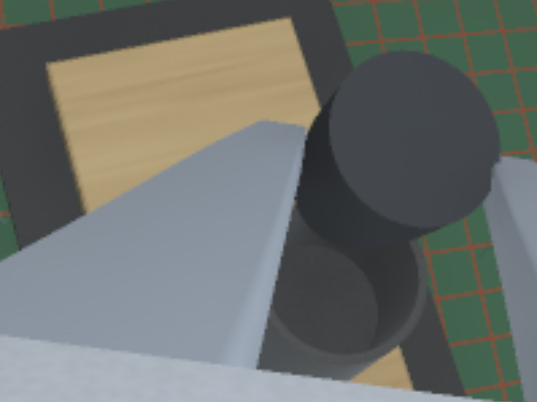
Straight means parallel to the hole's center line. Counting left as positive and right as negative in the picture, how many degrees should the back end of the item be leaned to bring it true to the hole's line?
7°
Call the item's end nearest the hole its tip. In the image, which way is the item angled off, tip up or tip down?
Tip up
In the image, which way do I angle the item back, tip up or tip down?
Tip down
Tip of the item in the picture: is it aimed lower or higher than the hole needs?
higher
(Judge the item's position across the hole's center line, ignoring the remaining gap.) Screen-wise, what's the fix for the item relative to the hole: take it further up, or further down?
Take it further down on the screen.
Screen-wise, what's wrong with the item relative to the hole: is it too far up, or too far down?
It's too far up on the screen.
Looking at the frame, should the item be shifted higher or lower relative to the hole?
Lower
